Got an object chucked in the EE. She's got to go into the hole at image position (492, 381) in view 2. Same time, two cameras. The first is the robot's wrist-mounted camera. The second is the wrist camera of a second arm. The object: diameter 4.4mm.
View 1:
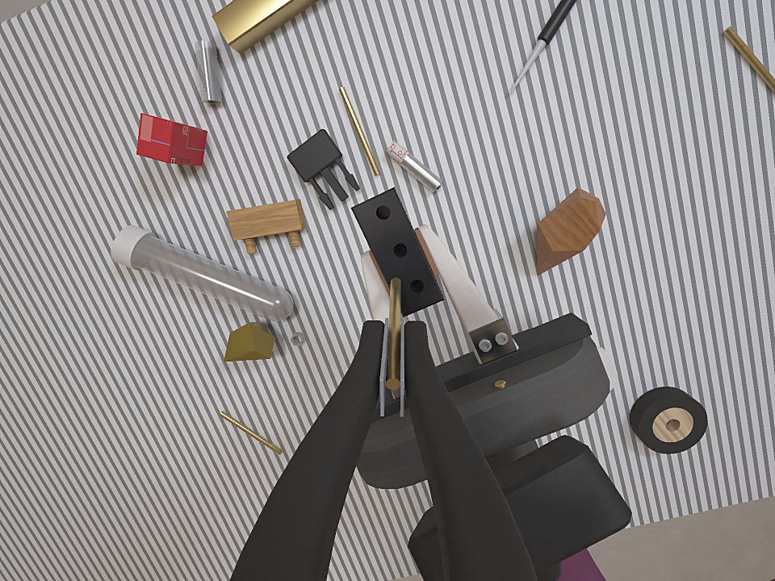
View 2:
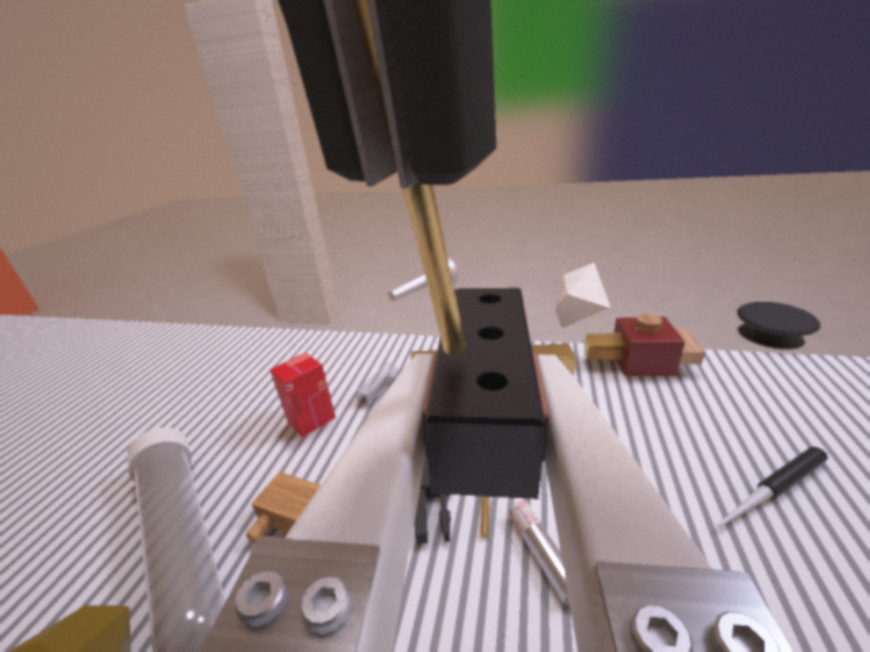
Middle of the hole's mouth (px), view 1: (417, 286)
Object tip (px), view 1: (395, 282)
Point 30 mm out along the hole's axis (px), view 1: (419, 306)
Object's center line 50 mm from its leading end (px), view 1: (393, 357)
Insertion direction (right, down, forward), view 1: [0.03, -0.24, 0.97]
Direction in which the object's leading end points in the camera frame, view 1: [0.03, -0.49, 0.87]
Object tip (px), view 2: (454, 346)
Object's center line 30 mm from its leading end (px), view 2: (422, 208)
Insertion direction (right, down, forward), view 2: [0.07, 0.86, 0.50]
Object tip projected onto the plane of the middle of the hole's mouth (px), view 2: (455, 361)
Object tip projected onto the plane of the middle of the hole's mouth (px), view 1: (395, 280)
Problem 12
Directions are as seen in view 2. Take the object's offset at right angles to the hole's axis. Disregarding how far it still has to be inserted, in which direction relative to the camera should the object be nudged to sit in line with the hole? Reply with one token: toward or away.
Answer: toward
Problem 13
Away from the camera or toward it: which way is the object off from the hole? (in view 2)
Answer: away
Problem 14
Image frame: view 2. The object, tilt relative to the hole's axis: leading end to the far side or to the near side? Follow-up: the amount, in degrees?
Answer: Far side, 14.0°
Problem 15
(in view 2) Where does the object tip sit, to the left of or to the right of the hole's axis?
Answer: Left
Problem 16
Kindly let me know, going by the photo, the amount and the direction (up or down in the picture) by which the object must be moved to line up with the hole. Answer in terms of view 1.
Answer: Down, 2.6 mm
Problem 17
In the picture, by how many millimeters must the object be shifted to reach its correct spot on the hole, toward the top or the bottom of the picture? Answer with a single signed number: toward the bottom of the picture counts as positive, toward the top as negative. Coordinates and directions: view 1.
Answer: +2.6 mm
